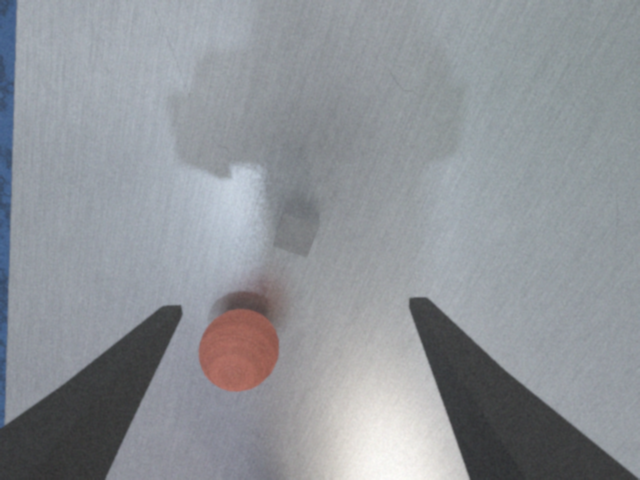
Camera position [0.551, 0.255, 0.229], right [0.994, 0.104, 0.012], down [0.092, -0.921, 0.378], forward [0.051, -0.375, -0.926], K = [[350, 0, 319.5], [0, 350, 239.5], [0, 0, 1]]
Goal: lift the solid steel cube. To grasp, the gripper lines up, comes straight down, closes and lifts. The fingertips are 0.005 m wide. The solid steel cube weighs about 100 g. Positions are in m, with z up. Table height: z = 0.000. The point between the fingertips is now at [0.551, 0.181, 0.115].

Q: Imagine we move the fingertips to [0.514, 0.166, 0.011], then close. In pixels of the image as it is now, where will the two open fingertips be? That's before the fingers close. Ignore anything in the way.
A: [181, 236] and [310, 232]

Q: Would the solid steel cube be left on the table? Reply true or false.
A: true
